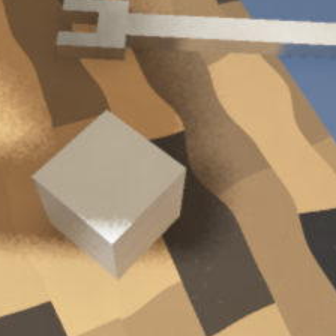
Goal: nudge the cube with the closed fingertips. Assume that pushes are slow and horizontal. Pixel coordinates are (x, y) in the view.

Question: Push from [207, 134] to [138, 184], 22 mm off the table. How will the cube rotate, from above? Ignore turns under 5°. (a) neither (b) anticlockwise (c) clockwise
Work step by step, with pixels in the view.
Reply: In the view, it goes mostly left.
The center of mass is at [112, 198]. Projected to the push's height, it's at [113, 202].
The push's line passes through the center of mass.
Pushing left, through the center of mass, slides it with almost no turn.
Answer: a
